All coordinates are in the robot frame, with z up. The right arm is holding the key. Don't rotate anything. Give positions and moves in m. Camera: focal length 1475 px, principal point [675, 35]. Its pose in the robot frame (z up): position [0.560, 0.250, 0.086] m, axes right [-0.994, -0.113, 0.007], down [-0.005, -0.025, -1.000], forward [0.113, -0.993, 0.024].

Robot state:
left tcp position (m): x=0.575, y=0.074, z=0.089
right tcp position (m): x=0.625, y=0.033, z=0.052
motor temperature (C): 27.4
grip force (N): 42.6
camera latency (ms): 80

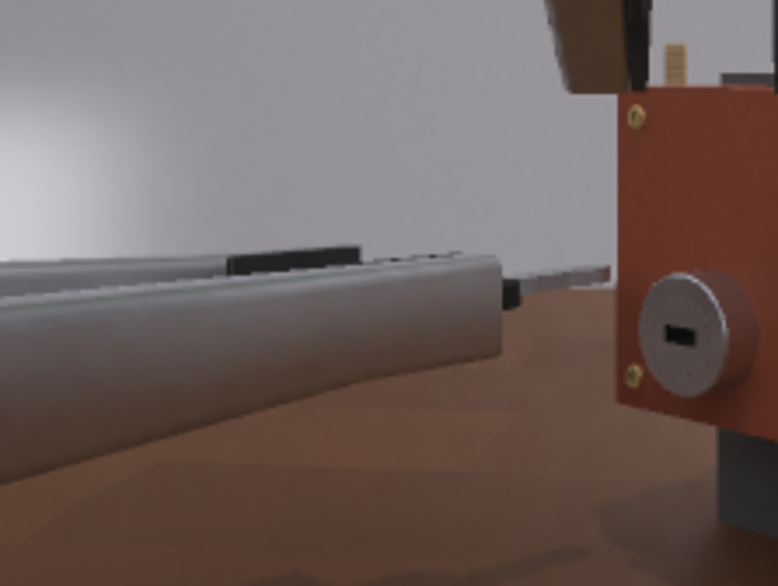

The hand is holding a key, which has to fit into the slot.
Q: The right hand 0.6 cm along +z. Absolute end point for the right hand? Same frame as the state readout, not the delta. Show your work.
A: Now at x=0.625, y=0.033, z=0.052
Move by x=0.000, y=0.000, z=0.006
x: 0.625 + 0.000 = 0.625
y: 0.033 + 0.000 = 0.033
z: 0.052 + 0.006 = 0.058
Answer: x=0.625, y=0.033, z=0.058
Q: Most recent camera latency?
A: 80 ms
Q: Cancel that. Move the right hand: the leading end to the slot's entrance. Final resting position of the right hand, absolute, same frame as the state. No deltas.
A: x=0.611, y=0.042, z=0.043
